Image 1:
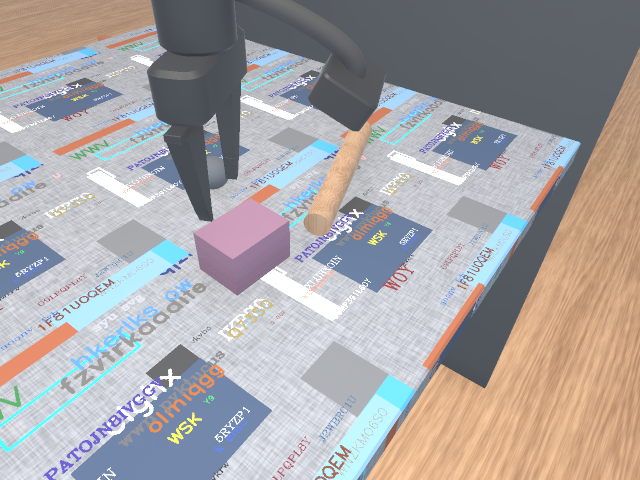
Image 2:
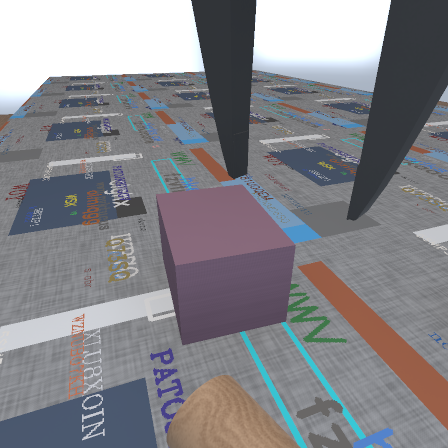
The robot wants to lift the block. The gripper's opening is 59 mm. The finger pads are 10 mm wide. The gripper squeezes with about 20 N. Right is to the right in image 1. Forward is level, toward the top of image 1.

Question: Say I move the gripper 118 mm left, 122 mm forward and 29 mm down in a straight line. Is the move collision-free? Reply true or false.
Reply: true
